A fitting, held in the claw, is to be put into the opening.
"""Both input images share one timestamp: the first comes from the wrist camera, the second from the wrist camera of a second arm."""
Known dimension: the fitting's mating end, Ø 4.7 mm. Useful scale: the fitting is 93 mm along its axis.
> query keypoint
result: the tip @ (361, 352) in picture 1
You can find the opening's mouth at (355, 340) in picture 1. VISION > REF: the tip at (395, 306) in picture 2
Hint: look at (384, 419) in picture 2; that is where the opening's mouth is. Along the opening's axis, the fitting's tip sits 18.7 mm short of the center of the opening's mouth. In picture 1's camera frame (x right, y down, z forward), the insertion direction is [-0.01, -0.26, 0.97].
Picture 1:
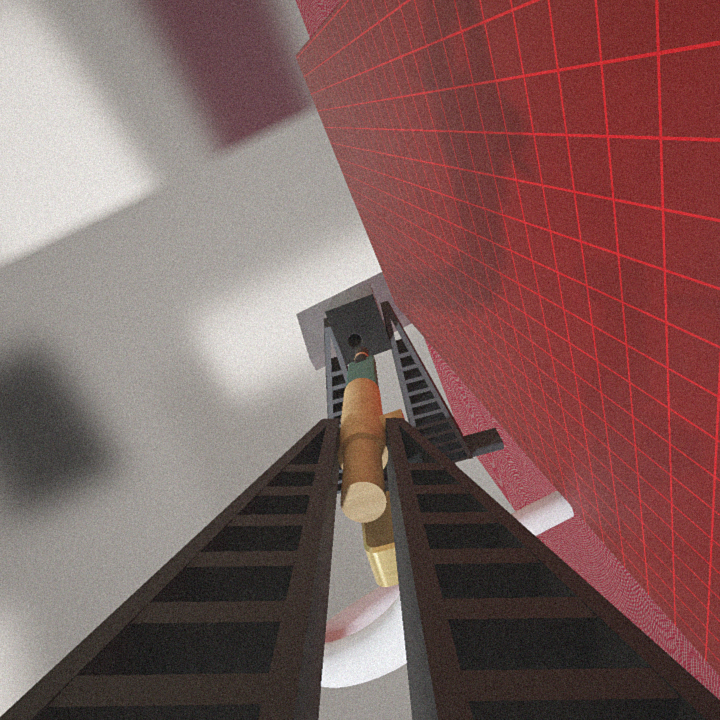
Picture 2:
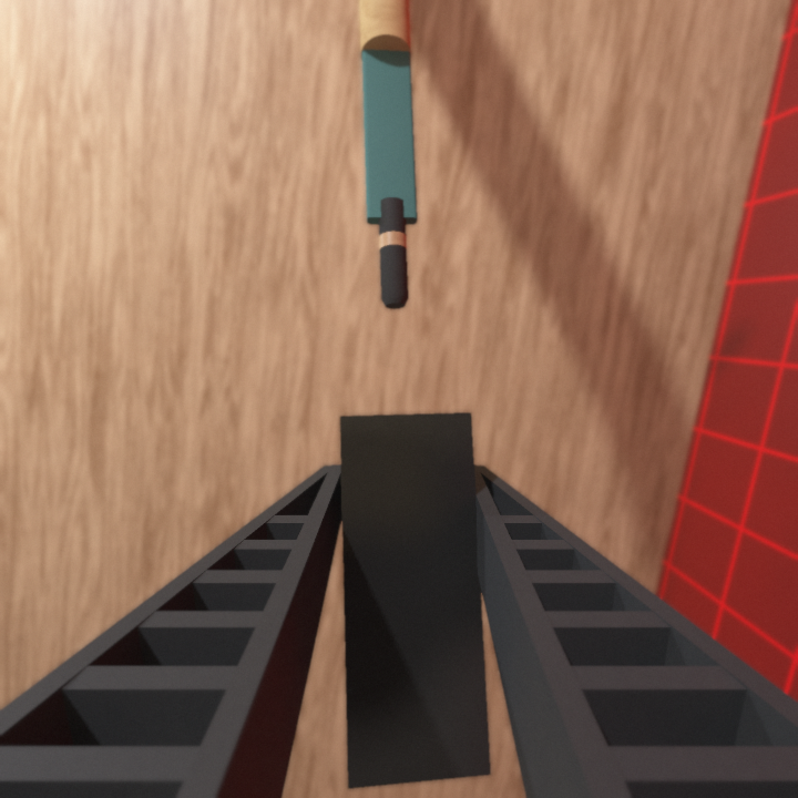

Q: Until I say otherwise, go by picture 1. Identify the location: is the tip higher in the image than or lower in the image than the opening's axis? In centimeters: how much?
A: Lower, 0.01 cm

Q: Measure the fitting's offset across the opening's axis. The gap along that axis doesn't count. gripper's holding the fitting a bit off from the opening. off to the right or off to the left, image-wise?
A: to the right

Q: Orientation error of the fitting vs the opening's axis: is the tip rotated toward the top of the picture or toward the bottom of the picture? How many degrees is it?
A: 0.0 degrees

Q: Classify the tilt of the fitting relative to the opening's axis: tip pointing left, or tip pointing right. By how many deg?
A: 0.0 degrees

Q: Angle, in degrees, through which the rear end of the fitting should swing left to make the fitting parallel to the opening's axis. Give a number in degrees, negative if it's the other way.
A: 0.0
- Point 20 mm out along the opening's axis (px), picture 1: (354, 352)
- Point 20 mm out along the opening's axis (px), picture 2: (380, 300)
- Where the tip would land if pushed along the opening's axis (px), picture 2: (399, 418)
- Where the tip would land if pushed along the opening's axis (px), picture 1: (361, 340)
